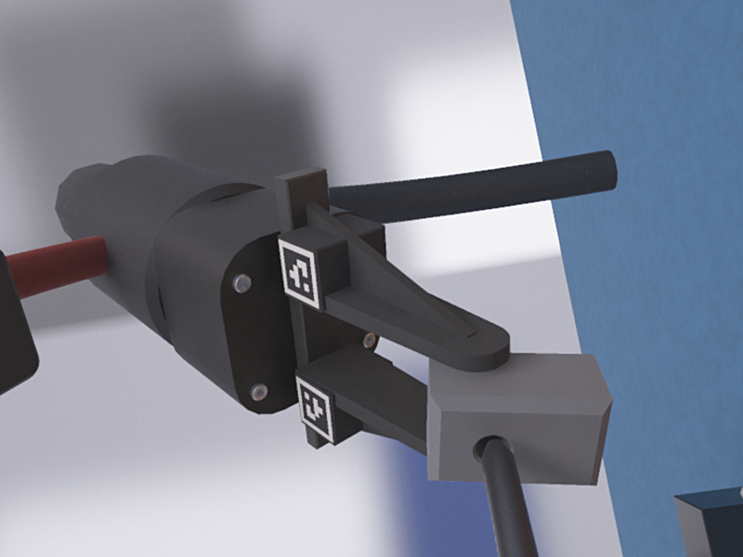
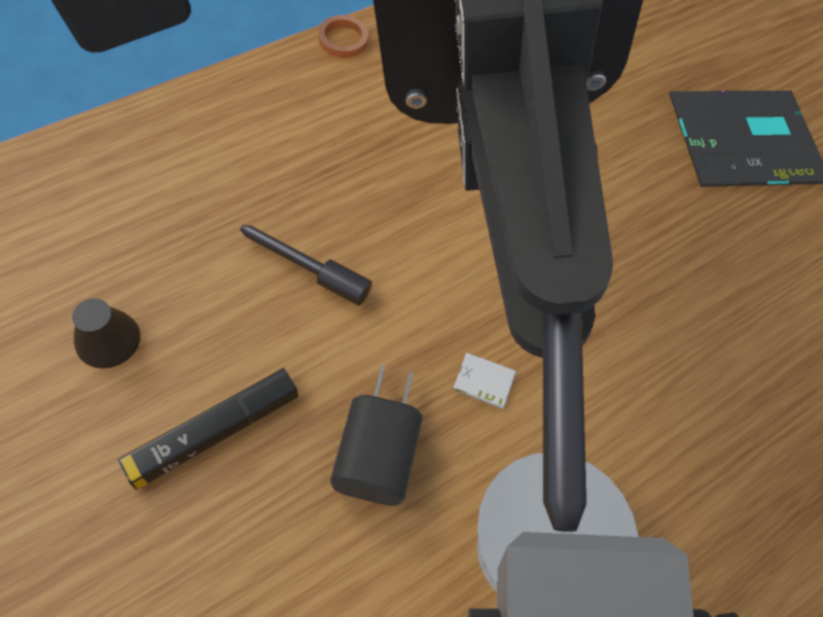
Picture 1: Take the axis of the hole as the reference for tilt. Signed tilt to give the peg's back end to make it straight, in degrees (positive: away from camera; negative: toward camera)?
-2°

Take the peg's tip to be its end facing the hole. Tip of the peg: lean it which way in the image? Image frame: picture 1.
Right

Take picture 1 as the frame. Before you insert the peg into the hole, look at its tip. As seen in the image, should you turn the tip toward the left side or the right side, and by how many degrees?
The right side, 2 degrees

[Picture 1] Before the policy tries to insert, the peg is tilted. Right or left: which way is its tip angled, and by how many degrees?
Left, 2 degrees

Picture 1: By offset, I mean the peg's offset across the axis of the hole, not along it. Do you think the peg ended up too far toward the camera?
Yes

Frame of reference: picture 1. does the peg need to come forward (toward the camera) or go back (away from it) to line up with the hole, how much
back, 2.9 mm
